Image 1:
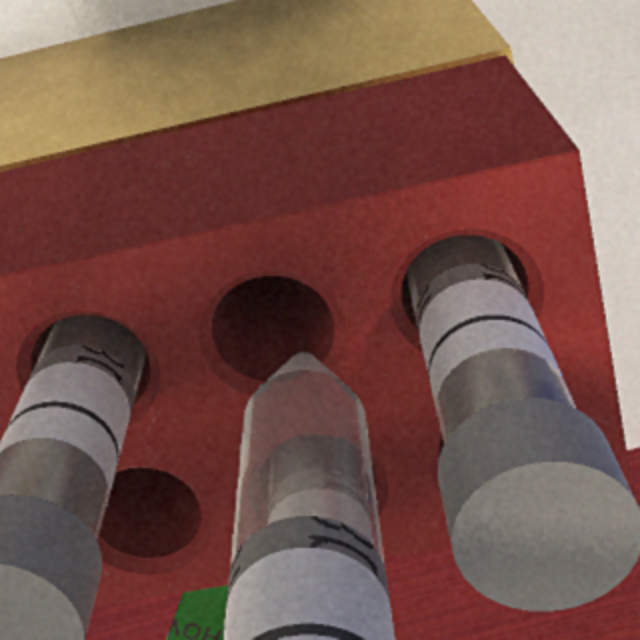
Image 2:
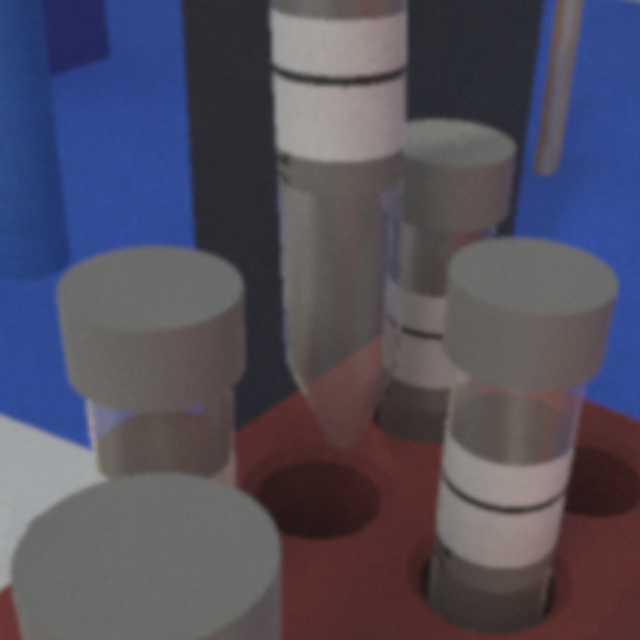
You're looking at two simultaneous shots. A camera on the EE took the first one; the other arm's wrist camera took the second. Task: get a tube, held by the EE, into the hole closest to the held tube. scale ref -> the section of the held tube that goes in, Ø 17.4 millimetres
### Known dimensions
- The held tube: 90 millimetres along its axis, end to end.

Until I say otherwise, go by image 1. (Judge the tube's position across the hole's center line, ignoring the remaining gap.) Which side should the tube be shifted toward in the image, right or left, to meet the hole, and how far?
Left, 5.1 mm
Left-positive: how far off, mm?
-5.1 mm
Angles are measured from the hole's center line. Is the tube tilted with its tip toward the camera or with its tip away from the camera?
It's tilted 4° with its tip away from the camera.
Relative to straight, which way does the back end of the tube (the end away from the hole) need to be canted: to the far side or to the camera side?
Far side
